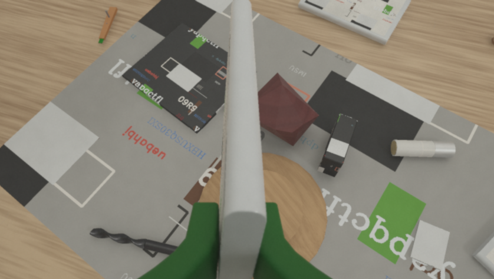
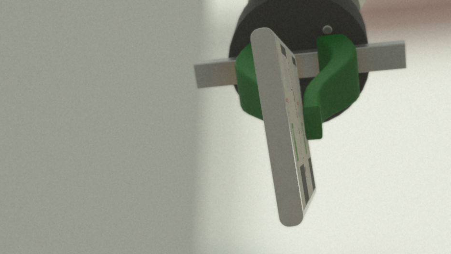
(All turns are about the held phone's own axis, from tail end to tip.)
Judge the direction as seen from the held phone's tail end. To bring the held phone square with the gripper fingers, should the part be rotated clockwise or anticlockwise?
Anticlockwise
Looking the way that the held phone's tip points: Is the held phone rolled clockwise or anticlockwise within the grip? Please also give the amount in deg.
4° clockwise
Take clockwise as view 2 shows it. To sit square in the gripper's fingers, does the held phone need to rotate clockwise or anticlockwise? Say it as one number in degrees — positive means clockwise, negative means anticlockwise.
4
